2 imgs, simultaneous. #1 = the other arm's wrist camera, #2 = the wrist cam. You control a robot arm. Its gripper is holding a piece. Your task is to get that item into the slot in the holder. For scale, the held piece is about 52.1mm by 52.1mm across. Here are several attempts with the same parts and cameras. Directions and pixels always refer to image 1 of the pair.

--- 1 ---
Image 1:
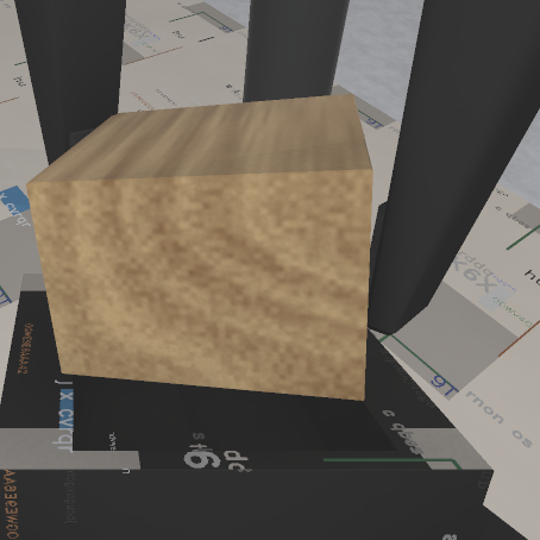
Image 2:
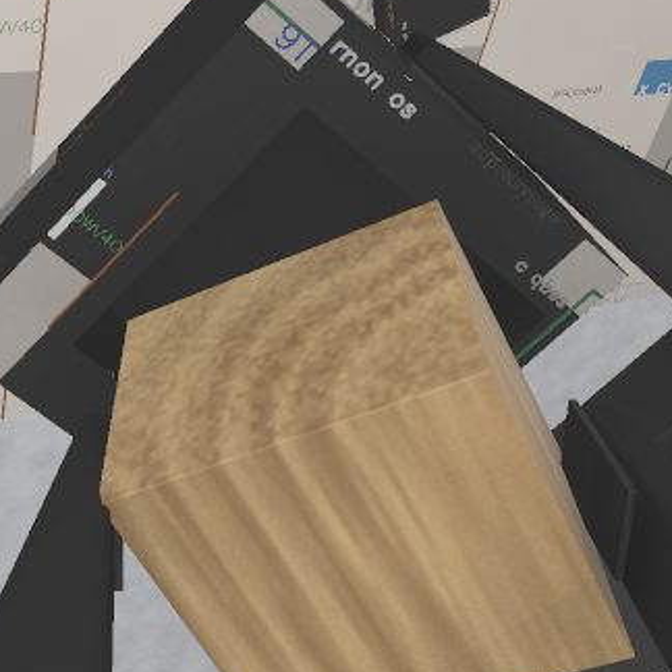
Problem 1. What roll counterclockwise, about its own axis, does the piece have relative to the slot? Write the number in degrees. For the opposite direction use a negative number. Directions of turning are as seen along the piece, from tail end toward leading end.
-20
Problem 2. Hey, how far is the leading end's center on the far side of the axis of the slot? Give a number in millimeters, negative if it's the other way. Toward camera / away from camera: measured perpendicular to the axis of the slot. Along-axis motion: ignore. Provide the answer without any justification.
-3.1
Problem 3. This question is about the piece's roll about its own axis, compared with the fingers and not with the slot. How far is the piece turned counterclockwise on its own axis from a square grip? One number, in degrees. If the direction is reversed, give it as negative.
28
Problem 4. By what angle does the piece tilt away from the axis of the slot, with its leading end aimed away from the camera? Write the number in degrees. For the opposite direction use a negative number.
2
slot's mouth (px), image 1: (203, 359)

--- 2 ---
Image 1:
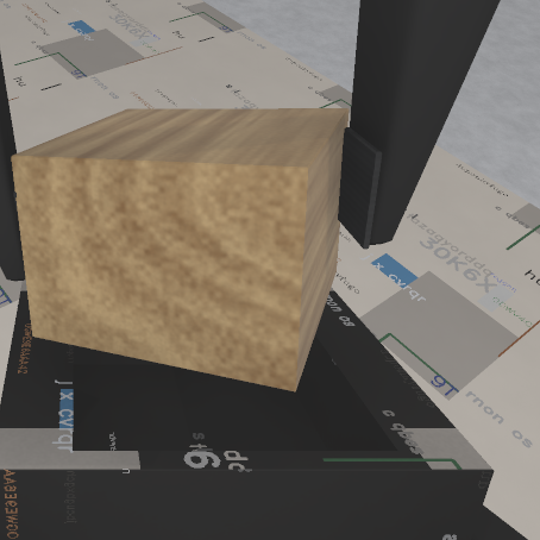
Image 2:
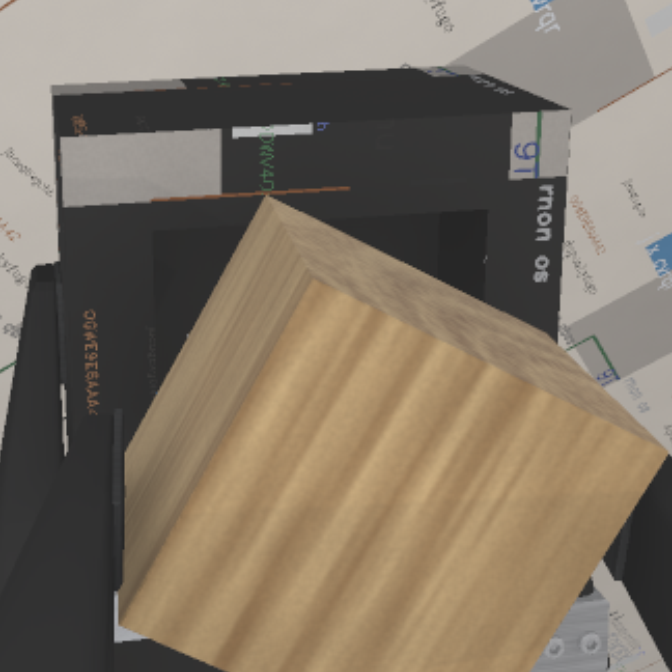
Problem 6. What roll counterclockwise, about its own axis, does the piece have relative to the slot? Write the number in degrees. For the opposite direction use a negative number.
-29
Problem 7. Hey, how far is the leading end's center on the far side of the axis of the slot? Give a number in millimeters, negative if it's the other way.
2.1
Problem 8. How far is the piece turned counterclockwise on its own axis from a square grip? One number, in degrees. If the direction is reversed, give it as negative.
-28
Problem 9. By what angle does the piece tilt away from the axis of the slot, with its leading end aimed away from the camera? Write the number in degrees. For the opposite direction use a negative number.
-1
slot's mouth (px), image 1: (203, 359)

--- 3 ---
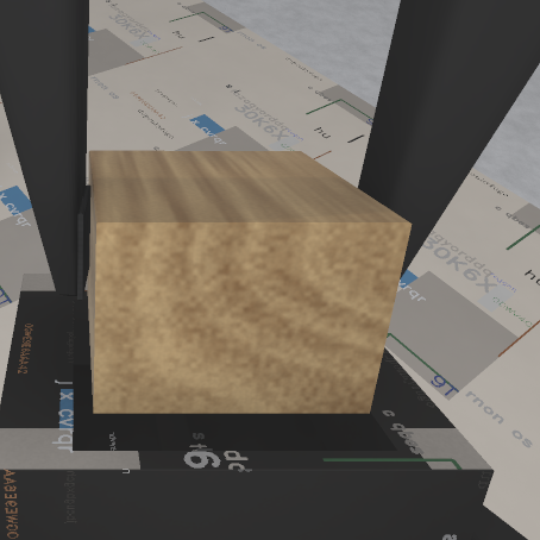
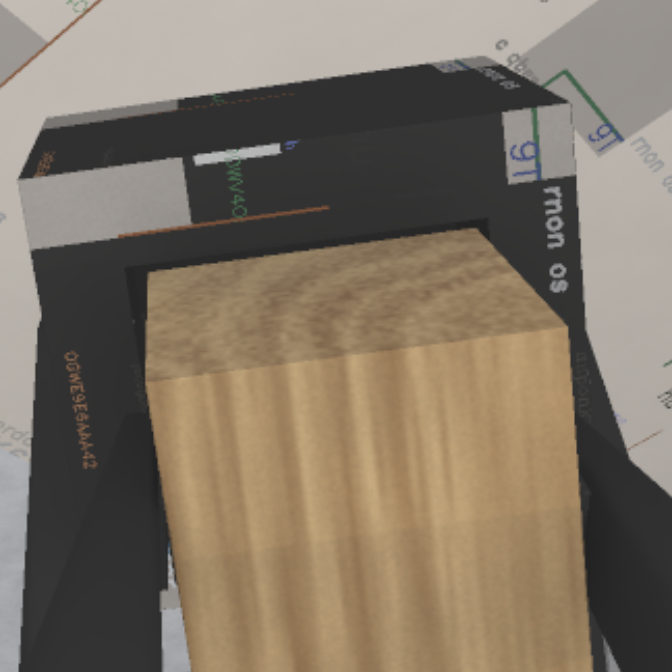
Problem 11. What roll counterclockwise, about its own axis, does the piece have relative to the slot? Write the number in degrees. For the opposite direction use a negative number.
0
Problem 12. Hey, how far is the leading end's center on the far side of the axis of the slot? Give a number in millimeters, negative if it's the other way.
3.1
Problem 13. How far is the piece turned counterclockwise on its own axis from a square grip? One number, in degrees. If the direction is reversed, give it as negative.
7
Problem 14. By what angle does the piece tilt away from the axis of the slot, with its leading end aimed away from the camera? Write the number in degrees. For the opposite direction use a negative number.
0
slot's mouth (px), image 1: (203, 359)

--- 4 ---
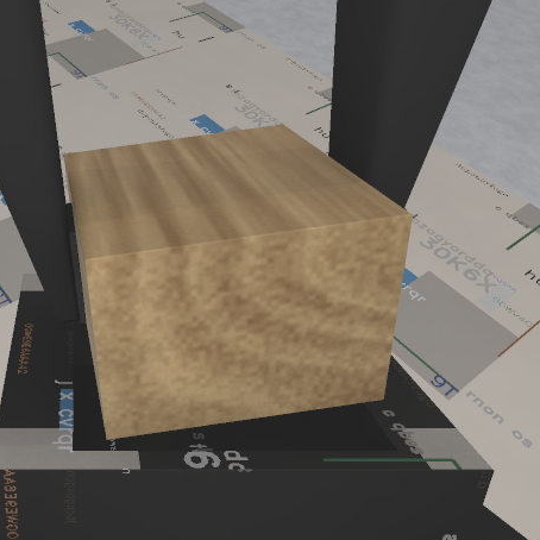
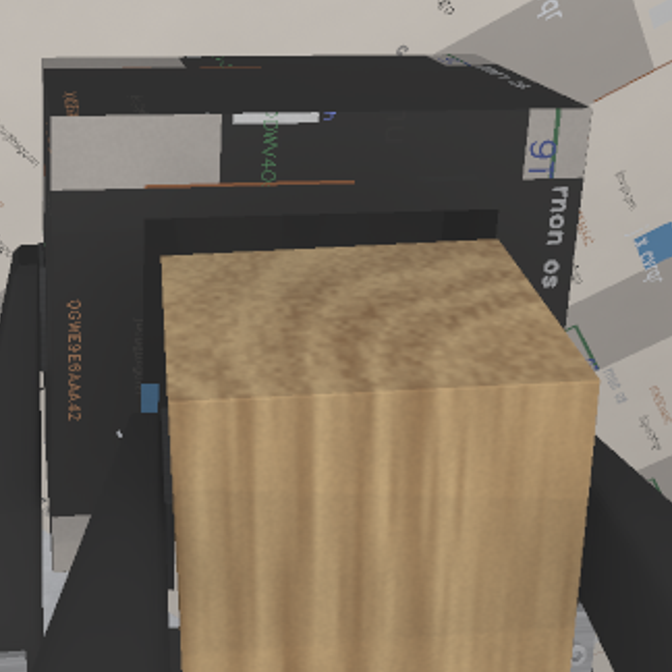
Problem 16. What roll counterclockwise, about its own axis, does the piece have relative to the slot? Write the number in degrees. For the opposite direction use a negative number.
4
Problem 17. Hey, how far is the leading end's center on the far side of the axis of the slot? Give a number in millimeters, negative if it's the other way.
0.9
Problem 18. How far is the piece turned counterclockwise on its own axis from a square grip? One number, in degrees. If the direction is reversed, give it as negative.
2
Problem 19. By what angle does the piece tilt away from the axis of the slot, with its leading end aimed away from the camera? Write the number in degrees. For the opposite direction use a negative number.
6
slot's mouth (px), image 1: (203, 359)
